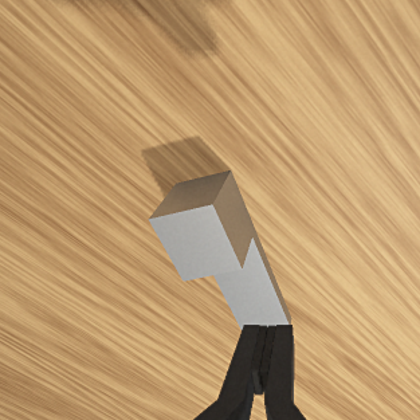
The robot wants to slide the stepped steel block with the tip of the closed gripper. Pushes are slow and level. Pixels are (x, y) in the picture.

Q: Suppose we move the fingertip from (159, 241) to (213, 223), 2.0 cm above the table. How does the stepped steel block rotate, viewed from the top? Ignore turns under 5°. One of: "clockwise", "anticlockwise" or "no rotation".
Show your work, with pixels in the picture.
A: In the picture, it goes mostly right.
The center of mass is at (222, 245).
The push's line passes above the center of mass.
Pushing right, above the center of mass, turns it clockwise.
Answer: clockwise
